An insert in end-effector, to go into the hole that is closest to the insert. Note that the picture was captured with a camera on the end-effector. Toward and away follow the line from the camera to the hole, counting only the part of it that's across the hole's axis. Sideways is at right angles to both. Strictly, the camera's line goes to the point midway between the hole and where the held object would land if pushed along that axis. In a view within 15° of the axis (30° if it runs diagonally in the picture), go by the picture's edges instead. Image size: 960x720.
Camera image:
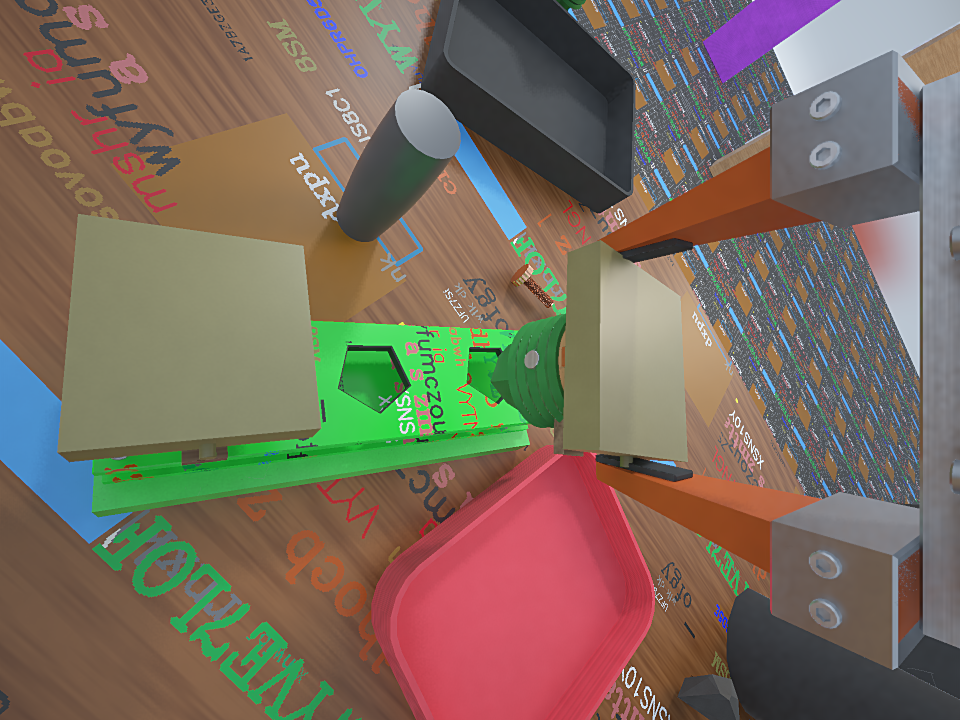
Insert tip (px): (507, 378)
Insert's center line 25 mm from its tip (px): (561, 371)
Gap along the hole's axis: 28.5 mm
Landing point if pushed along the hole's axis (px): (469, 399)

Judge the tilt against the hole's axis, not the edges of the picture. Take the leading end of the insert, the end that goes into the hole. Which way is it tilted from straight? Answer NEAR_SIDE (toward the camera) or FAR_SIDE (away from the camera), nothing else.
NEAR_SIDE

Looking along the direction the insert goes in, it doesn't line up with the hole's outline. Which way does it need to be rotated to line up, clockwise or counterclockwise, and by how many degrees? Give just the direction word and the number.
counterclockwise 11

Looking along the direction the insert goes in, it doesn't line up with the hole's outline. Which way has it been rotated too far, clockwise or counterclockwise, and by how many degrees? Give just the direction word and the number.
clockwise 11

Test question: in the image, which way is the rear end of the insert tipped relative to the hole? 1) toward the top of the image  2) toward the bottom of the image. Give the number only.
2

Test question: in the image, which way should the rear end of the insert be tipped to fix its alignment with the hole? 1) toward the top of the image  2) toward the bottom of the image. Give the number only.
1

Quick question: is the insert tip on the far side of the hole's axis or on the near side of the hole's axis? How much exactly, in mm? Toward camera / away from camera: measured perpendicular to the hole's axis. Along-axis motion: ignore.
18.4 mm to the near side

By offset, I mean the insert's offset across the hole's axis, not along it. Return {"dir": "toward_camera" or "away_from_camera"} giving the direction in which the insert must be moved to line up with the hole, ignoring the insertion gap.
{"dir": "away_from_camera"}
